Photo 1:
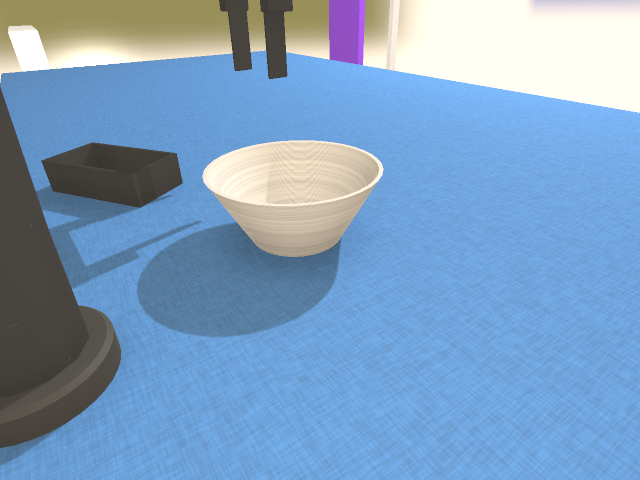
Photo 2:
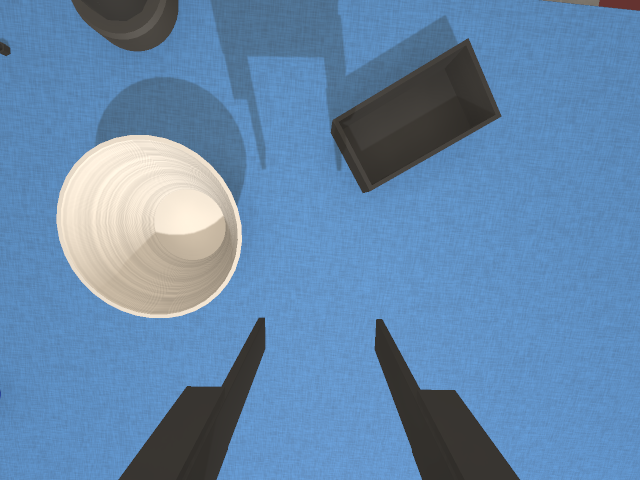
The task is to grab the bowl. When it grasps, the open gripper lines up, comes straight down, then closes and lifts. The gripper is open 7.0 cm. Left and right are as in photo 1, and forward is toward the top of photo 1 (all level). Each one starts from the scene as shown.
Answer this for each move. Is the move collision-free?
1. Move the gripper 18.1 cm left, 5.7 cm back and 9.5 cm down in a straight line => No
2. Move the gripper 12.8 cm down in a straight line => No
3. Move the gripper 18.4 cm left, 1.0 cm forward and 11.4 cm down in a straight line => No
